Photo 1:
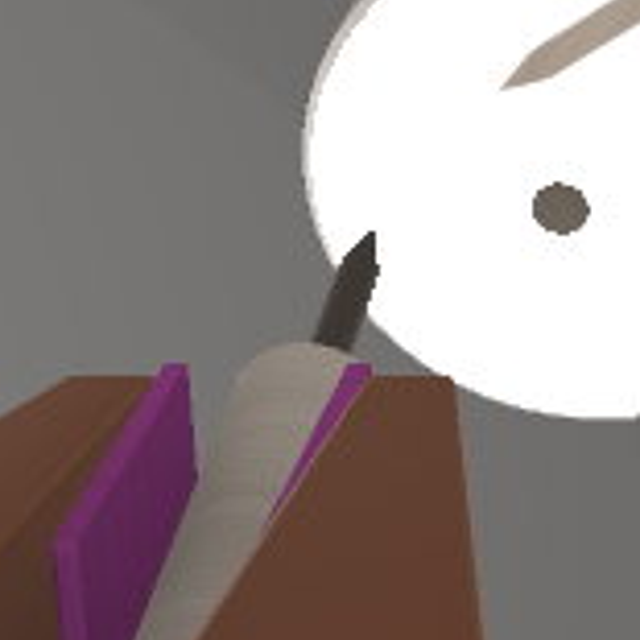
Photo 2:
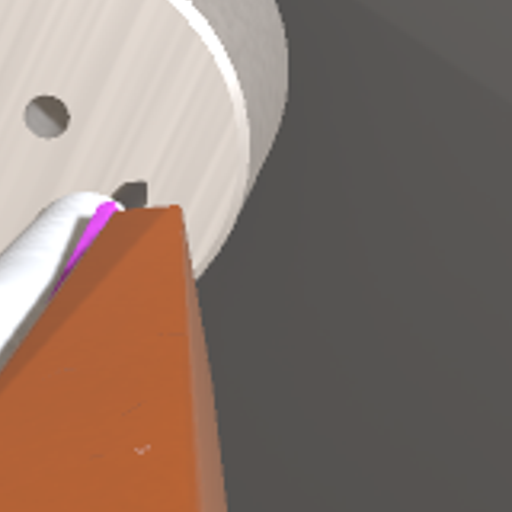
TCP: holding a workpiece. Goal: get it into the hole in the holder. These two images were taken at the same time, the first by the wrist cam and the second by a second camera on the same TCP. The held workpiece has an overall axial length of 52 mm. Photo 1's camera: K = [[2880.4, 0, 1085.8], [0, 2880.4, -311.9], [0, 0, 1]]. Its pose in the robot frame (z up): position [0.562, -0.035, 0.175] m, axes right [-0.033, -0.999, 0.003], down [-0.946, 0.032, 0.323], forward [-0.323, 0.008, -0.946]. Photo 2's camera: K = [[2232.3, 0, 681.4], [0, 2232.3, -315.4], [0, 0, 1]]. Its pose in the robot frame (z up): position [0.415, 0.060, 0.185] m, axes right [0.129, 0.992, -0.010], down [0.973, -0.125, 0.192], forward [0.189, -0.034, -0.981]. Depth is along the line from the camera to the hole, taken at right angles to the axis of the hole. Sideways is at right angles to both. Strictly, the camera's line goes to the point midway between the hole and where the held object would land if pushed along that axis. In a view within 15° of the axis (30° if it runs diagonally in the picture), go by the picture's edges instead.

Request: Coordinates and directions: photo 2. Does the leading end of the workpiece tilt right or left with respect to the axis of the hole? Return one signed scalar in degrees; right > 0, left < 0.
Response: 1
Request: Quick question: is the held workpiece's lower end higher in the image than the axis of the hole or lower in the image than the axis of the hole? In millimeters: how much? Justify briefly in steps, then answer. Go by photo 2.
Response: Leading end at x=144, y=183, hole at x=46, y=116
Gap along the axis ≈ 8.1 mm
Pushed straight in, it lands at x=169, y=141
Its miss has a component of 24.2 px down in the image
Scale that way ≈ 11.85 px/mm
Offset = 24.2 / 11.85 = 2.0 mm
Answer: lower, 2.0 mm
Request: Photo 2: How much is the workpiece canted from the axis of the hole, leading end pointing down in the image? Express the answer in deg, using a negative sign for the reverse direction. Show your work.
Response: Leading end at x=144, y=183
30 mm back along its center line: x=17, y=326
If it were straight, that would be at x=27, y=378
The difference has a component of 50.6 px up in the image
At about 14.71 px/mm, that's 50.6 / 14.71 = 3.4 mm
Its rear end leans asin(3.4 / 30) = 7° that way, so its leading end points down in the image
Answer: 7
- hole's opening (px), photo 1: x=560, y=208
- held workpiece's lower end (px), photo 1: x=372, y=232
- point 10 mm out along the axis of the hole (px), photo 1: x=531, y=293
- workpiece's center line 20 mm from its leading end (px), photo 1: x=289, y=462
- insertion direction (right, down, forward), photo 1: [0.00, -0.32, 0.95]
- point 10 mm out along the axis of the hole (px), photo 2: x=8, y=167
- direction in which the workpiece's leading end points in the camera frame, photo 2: [0.03, -0.08, 1.00]
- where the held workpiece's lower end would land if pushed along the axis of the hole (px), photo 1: x=402, y=165
